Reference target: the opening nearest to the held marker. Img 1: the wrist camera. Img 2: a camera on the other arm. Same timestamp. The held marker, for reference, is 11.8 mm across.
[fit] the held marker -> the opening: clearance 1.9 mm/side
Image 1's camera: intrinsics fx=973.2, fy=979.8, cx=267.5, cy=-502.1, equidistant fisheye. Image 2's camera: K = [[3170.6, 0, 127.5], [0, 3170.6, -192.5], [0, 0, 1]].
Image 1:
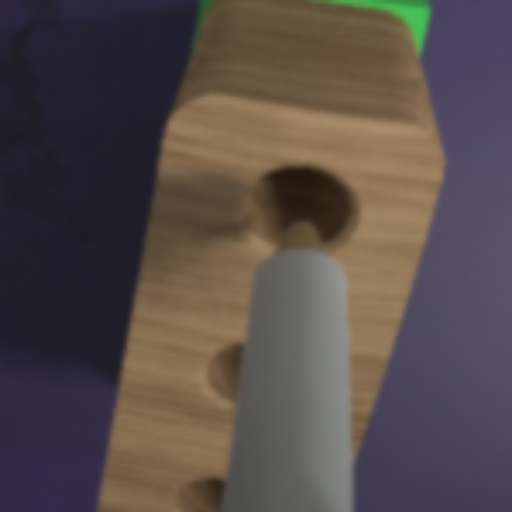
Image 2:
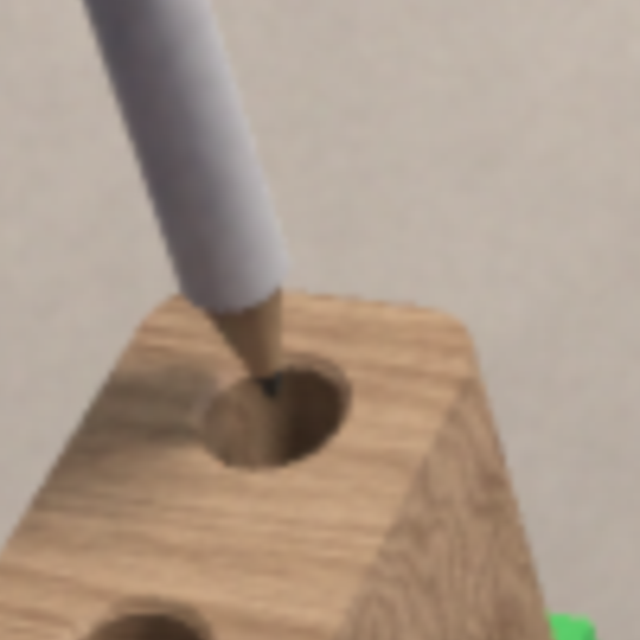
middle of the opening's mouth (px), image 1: (297, 213)
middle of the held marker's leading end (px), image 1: (302, 215)
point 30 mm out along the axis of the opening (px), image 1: (290, 337)
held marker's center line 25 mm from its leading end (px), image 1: (297, 317)
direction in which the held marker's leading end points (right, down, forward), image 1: [0.05, 0.17, 0.98]
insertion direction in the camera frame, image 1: [0.05, 0.17, 0.98]
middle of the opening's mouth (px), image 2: (269, 410)
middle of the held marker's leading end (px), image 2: (274, 396)
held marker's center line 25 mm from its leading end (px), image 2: (216, 217)
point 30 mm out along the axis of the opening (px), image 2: (199, 194)
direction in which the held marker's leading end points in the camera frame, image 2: [0.26, 0.82, 0.51]
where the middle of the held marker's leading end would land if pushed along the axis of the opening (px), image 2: (277, 406)
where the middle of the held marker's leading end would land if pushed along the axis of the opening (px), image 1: (302, 210)

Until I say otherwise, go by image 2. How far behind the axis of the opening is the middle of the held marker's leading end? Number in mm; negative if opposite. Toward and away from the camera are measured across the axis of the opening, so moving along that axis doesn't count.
0
